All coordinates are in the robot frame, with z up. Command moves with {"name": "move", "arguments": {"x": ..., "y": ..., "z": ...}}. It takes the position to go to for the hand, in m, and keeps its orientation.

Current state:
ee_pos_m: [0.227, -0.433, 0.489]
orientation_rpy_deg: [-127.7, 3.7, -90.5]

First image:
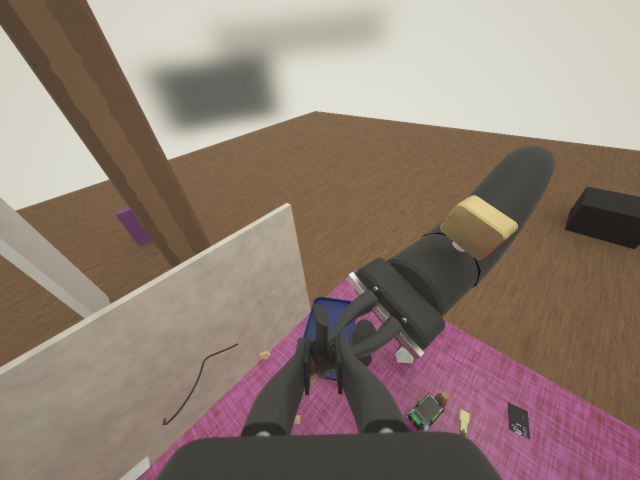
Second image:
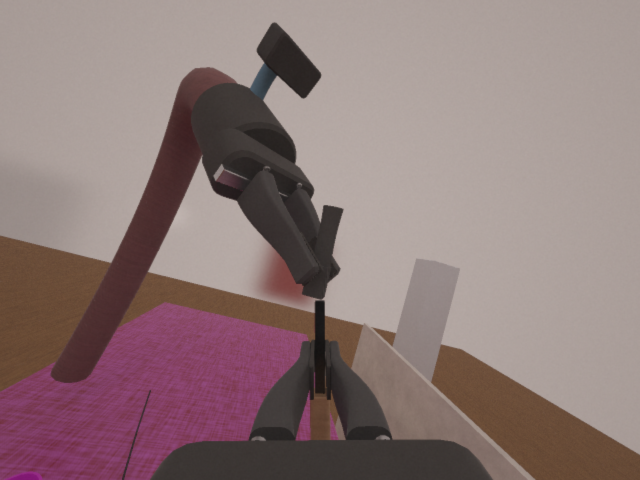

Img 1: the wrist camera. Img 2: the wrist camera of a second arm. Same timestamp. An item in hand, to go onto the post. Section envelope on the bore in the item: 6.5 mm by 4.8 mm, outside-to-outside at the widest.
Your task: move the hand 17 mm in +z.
{"name": "move", "arguments": {"x": 0.227, "y": -0.433, "z": 0.506}}
